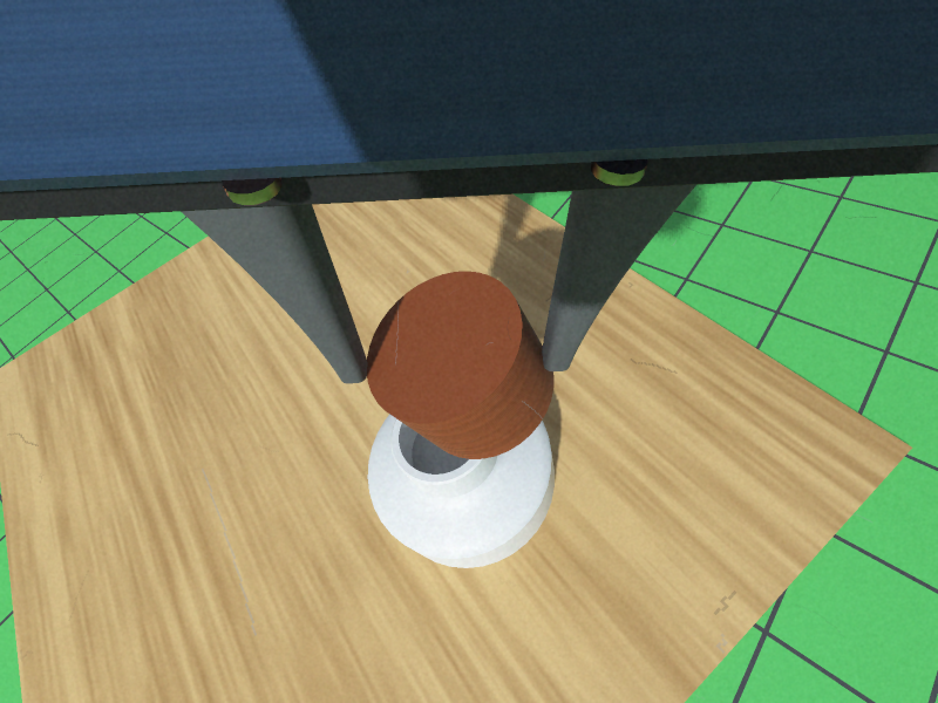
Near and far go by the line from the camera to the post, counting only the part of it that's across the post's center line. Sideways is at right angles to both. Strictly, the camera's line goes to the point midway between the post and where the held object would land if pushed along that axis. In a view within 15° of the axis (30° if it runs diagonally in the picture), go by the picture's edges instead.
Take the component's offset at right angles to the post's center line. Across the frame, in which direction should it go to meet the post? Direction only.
left
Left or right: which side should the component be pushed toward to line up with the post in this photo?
left
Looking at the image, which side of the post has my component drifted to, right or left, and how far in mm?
Right, 14.3 mm
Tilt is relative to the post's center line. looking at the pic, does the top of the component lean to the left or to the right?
left
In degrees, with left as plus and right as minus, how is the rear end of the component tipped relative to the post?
+11°
